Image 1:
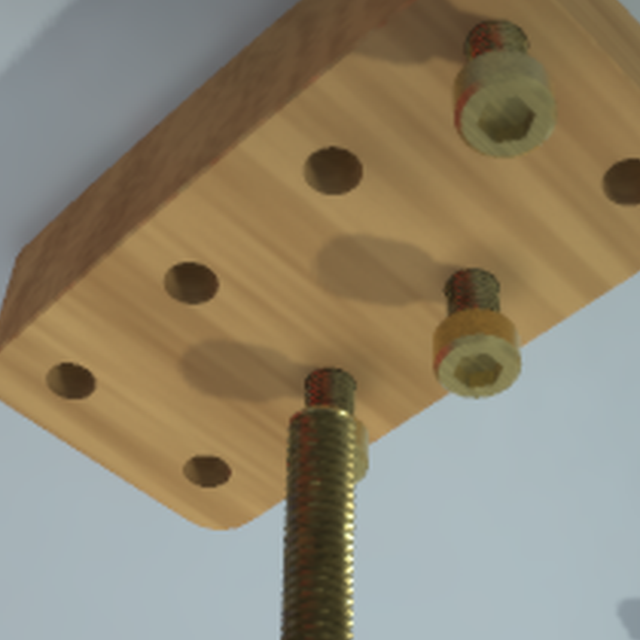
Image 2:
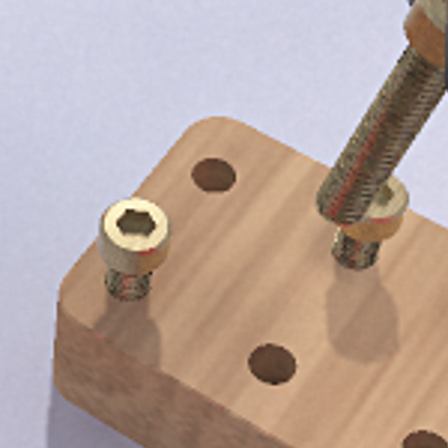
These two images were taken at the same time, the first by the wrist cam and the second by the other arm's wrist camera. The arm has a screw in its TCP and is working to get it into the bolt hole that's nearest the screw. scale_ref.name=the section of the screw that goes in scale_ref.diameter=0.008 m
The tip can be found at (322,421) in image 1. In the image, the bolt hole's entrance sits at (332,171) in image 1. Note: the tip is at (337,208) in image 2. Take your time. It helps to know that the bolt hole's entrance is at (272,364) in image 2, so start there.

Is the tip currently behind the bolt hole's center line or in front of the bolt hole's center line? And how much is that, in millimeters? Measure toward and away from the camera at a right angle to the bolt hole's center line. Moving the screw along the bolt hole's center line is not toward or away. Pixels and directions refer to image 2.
behind, 1.6 mm

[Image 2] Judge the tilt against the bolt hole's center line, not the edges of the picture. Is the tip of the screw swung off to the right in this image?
No.

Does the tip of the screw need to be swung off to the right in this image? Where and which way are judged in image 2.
Yes.

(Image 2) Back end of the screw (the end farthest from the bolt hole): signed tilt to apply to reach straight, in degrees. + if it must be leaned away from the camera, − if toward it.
-7°
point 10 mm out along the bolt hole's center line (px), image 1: (330,215)
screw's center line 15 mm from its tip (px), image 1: (319,538)
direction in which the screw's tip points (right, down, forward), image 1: [0.00, -0.87, 0.49]
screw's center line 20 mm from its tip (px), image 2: (392,122)
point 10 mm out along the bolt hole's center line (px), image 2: (280,333)
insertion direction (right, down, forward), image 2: [0.02, 0.56, 0.83]
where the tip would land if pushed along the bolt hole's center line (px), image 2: (292,361)
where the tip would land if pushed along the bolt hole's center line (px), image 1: (331,192)
